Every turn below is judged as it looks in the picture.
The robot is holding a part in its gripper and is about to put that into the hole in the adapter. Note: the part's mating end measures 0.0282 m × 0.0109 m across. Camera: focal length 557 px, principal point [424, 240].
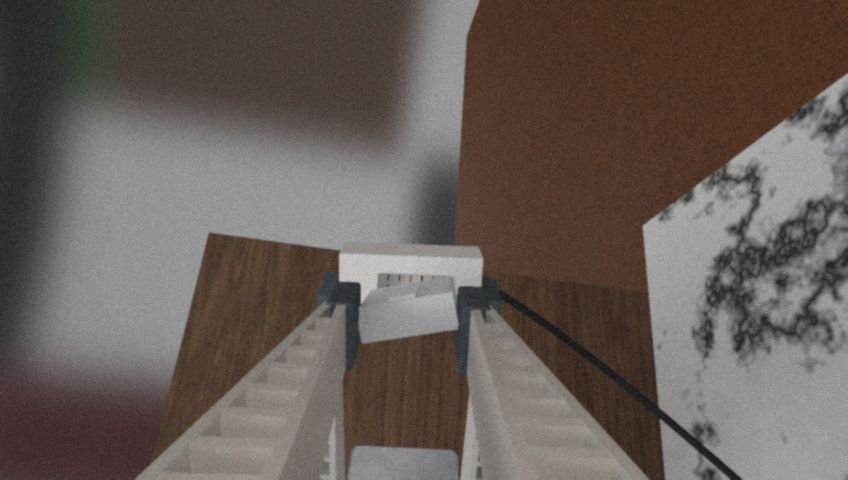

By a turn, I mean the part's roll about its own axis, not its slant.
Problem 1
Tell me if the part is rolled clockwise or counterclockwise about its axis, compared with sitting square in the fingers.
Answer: Counterclockwise

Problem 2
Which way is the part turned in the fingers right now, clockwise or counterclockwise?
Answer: Counterclockwise
